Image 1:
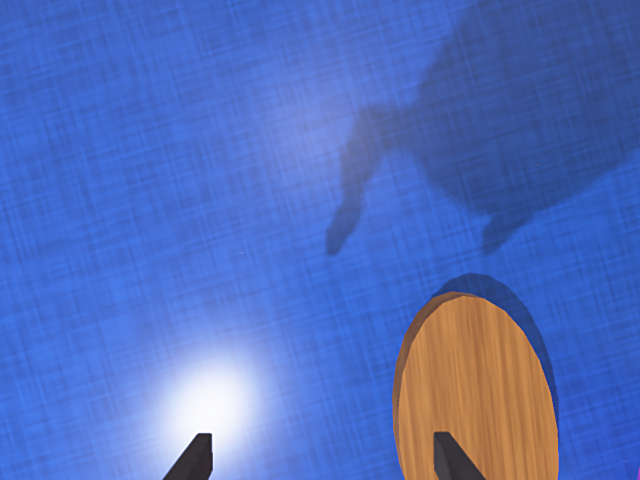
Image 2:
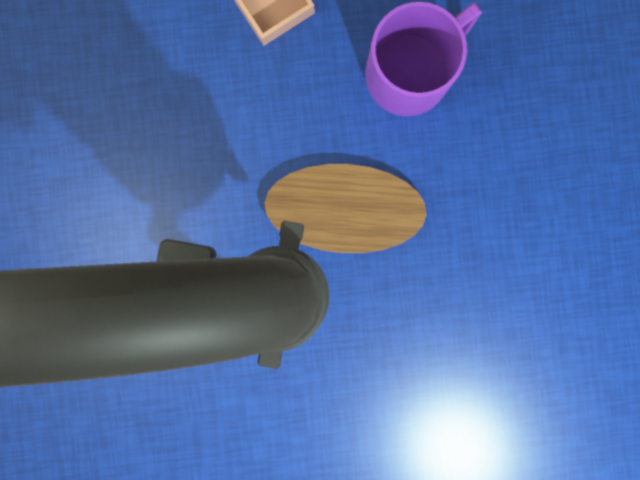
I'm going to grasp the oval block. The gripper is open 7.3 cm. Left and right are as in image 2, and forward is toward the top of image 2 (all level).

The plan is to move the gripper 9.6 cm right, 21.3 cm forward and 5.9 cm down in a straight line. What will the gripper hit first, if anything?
The mug
